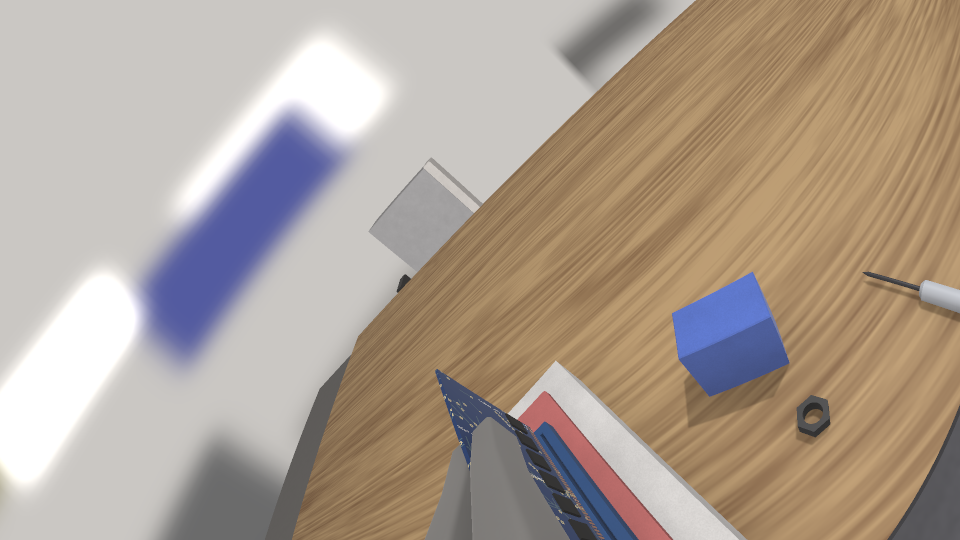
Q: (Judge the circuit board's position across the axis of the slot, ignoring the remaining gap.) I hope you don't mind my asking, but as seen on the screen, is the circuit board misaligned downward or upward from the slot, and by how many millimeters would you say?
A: Downward, 3 mm
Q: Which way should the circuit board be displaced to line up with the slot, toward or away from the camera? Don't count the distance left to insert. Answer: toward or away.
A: away
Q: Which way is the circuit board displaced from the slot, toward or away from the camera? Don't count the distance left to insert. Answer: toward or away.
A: toward
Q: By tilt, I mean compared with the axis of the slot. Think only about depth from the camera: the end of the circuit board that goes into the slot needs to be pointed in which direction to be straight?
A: Toward the camera
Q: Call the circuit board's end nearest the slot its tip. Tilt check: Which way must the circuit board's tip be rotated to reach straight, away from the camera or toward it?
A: The tip must be rotated 2° toward the camera.
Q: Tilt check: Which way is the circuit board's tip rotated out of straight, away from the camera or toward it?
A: The tip is rotated 2° away from the camera.
